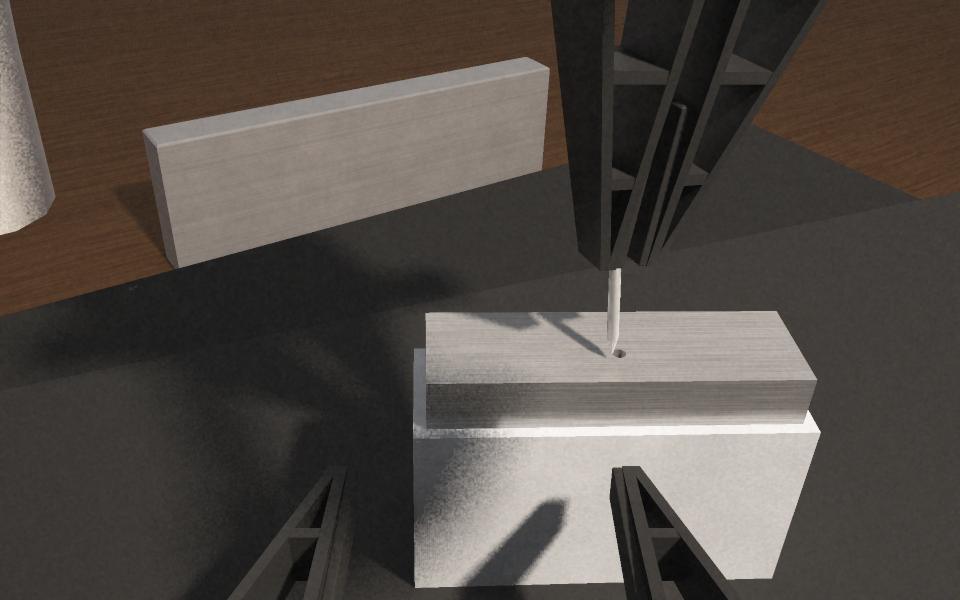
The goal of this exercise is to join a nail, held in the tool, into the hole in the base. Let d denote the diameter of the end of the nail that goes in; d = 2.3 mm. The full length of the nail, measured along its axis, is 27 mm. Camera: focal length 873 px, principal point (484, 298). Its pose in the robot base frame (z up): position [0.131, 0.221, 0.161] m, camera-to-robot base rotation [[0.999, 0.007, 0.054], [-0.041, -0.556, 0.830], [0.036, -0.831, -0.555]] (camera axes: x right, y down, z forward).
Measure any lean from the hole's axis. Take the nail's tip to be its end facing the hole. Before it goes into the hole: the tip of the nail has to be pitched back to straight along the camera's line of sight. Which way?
Away from the lens
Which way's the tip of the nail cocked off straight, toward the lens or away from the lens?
Toward
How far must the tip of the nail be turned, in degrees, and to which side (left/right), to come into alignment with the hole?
6 degrees, left
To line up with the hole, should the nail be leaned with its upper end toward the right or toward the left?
Its upper end should be leaned toward the right.
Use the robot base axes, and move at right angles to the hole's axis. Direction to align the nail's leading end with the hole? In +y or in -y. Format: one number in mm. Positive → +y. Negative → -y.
2.0
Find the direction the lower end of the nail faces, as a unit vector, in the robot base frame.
[0.02, -0.33, -0.95]
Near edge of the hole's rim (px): (618, 357)
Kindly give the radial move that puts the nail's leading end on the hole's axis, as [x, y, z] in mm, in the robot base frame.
[1.9, 2.0, 0.0]
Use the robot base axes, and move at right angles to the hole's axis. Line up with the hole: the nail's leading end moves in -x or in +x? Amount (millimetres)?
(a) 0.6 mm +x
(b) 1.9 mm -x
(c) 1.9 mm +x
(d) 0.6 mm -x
c
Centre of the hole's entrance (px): (619, 353)
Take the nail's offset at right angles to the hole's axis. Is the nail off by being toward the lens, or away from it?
Toward the lens, 2.4 mm.
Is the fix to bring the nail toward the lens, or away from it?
Away from the lens, 2.4 mm.
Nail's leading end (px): (612, 353)
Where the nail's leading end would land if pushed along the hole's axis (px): (611, 359)
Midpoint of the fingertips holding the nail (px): (619, 258)
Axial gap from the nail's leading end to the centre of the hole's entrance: 1.6 mm
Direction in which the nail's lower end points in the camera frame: [0.00, 0.97, 0.26]
